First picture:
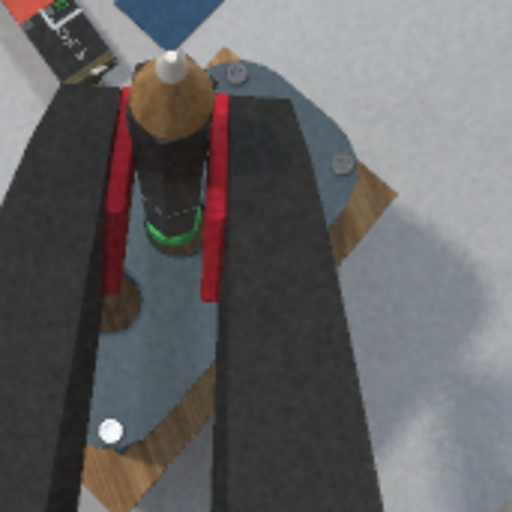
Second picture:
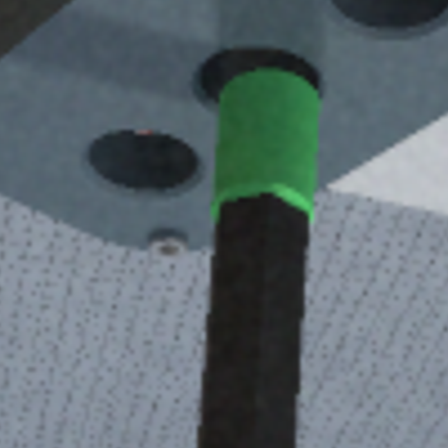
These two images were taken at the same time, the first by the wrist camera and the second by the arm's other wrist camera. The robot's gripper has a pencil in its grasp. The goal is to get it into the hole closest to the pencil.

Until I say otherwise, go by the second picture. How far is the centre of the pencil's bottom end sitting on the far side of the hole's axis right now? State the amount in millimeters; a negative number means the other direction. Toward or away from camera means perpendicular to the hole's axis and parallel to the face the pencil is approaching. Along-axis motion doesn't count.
0.4
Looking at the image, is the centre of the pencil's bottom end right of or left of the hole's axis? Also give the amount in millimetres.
1.2 mm right
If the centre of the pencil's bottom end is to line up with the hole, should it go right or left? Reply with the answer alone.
left
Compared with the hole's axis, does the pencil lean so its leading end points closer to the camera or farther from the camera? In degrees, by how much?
4.2° farther
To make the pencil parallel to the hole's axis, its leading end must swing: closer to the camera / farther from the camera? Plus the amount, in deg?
4.2° closer
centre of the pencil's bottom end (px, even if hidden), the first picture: (172, 220)
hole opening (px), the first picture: (179, 223)
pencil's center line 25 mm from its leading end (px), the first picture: (172, 205)
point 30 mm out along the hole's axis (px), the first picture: (180, 192)
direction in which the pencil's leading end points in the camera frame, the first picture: [0.01, 0.28, 0.96]
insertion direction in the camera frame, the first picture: [0.01, 0.34, 0.94]
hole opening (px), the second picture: (258, 87)
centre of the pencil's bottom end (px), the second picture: (270, 94)
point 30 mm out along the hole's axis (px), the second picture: (238, 369)
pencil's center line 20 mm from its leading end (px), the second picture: (257, 271)
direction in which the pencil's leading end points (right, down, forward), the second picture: [0.07, -0.93, 0.36]
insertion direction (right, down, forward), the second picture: [0.07, -0.95, 0.29]
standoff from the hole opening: 0.4 mm
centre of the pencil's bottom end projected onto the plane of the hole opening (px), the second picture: (270, 90)
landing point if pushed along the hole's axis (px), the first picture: (172, 220)
